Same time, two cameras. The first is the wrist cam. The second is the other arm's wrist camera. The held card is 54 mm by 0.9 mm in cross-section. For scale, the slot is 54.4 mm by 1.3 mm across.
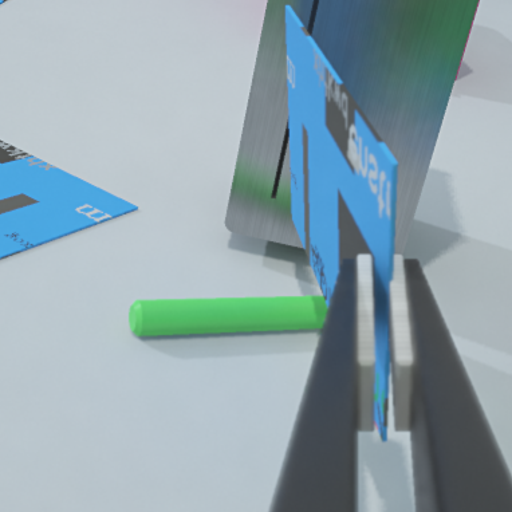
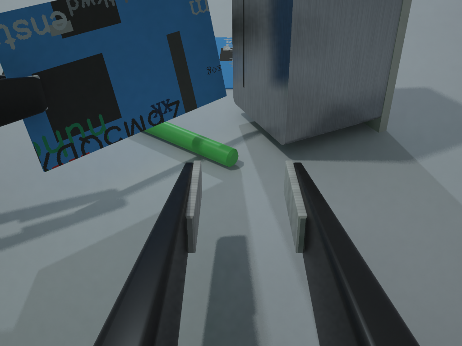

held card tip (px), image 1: (290, 118)
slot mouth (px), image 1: (294, 101)
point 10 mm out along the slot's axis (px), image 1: (291, 113)
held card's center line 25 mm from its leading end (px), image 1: (311, 161)
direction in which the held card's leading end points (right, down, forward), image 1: [-0.25, -0.52, 0.82]
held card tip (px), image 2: (214, 35)
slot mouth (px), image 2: (243, 30)
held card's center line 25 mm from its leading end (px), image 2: (166, 51)
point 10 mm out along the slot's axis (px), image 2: (223, 33)
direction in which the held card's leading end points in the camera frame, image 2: [0.75, -0.40, 0.52]
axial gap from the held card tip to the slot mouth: 14 mm
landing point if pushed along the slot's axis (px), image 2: (243, 30)
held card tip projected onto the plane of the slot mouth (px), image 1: (294, 101)
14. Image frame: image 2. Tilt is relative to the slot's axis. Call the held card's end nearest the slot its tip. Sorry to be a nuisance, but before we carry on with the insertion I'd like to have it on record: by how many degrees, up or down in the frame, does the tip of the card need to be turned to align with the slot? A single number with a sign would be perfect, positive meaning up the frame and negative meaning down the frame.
-6°
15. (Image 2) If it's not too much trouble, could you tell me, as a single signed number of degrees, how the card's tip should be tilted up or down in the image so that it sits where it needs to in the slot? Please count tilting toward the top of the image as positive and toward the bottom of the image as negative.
-6°
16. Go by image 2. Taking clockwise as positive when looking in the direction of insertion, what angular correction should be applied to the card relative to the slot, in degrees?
14°
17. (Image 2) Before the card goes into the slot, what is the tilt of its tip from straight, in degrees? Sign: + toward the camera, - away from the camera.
-14°
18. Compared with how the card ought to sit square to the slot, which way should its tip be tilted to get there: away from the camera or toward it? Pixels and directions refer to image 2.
Toward it
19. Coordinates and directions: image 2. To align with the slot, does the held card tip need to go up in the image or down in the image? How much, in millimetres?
0 mm
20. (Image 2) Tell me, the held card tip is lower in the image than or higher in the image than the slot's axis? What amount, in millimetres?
0 mm
